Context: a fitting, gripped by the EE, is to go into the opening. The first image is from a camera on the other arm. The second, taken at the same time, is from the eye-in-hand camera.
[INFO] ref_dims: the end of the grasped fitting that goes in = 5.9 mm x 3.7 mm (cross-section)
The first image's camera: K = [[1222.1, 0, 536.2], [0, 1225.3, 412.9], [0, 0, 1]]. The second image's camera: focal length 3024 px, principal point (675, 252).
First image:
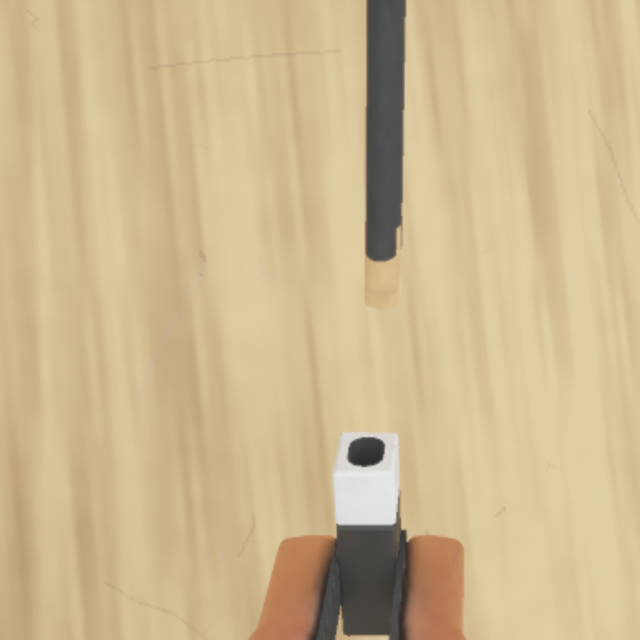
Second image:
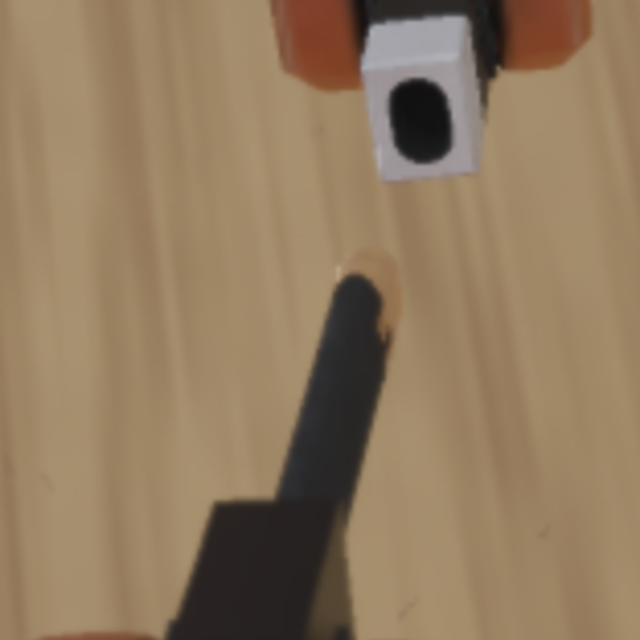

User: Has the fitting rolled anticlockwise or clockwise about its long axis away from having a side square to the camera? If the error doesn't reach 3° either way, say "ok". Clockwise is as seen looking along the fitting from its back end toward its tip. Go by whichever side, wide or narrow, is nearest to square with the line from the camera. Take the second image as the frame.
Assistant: Anticlockwise

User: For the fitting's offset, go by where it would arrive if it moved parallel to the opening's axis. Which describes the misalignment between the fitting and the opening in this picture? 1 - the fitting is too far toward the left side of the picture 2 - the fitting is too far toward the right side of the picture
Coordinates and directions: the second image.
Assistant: 1

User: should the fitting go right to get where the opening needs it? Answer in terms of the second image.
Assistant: yes
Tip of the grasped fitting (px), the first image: (382, 298)
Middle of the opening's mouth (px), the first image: (366, 451)
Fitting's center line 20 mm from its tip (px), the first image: (385, 115)
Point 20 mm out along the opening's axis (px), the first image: (358, 290)
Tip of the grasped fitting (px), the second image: (372, 285)
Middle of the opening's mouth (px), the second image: (420, 121)
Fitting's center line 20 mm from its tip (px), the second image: (327, 451)
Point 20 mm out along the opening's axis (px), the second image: (398, 254)
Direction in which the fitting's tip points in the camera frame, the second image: [0.03, -0.45, 0.89]
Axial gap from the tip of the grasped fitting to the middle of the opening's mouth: 18 mm
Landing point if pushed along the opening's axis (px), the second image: (394, 166)
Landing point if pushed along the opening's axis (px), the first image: (387, 437)
